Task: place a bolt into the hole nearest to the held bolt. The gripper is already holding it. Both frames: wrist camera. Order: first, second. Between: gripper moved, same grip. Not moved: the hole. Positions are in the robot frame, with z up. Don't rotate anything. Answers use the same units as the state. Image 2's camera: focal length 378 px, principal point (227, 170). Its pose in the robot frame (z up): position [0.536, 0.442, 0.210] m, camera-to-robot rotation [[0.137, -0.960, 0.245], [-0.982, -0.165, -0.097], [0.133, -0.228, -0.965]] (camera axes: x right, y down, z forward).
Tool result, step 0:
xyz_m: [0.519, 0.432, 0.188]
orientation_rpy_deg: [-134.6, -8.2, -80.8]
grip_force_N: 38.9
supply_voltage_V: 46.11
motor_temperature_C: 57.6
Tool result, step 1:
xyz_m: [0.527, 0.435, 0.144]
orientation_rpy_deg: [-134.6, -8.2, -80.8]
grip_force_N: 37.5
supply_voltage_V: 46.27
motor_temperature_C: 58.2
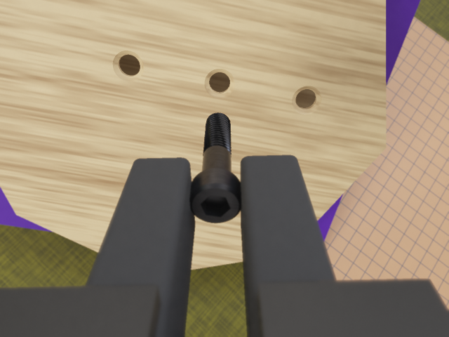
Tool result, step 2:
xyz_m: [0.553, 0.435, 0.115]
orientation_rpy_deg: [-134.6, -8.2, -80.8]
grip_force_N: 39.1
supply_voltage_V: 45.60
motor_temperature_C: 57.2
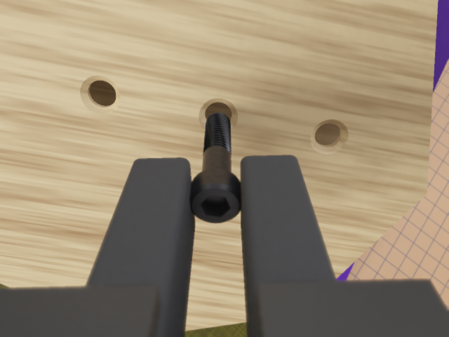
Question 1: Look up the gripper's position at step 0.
[0.519, 0.432, 0.188]
